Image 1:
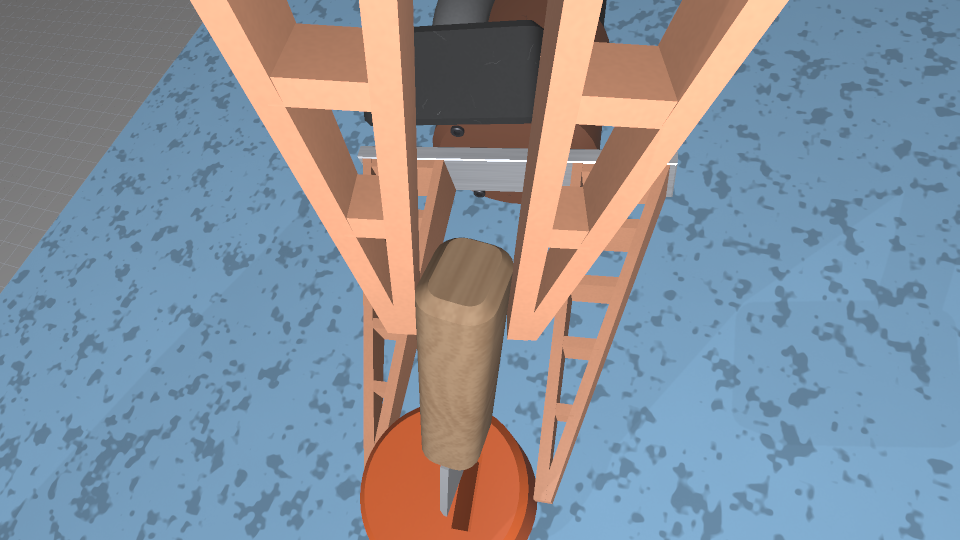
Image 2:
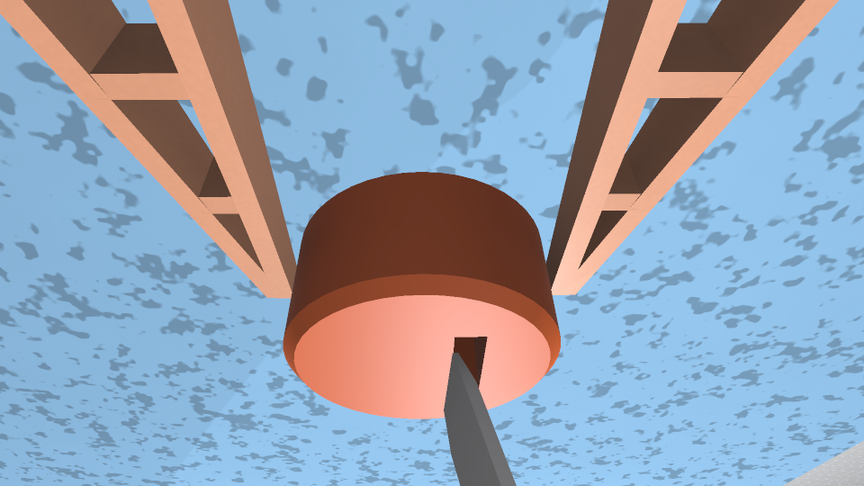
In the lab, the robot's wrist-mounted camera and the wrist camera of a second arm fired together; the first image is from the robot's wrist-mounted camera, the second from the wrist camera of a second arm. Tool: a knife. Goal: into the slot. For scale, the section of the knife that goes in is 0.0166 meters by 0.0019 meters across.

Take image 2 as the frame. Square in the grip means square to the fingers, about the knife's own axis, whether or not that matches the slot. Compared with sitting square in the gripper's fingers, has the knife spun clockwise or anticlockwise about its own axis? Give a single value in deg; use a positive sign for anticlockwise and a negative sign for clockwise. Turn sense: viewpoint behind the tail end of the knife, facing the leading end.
-17

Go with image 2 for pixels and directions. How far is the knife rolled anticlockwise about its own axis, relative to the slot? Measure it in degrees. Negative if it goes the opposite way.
-7

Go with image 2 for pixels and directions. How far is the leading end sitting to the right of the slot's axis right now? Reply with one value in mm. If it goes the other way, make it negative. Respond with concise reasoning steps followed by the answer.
Leading end at (450, 382), slot at (467, 366)
Gap along the axis ≈ 2.3 mm
Pushed straight in, it lands at (450, 370)
Its miss has a component of 17.5 px to the left
Scale that way ≈ 5.81 px/mm
Offset = 17.5 / 5.81 = 3.0 mm
So: -3.0

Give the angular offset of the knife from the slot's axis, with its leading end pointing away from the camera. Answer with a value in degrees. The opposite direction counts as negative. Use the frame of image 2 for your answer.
16

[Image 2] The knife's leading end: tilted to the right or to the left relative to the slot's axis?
Left

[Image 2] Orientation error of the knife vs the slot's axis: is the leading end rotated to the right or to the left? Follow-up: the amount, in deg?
12 deg left
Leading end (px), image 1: (454, 491)
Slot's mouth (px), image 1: (467, 490)
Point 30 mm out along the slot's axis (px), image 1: (438, 474)
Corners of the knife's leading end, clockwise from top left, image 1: (460, 467), (464, 468), (447, 516), (443, 515)
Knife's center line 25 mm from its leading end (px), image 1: (456, 450)
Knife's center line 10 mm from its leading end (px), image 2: (466, 430)
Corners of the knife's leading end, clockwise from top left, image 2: (452, 353), (458, 352), (448, 409), (443, 410)
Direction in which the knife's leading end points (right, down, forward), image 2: [-0.22, -0.52, 0.83]
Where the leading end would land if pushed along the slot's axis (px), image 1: (456, 492)

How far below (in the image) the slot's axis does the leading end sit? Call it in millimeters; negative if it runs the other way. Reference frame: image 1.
0.5
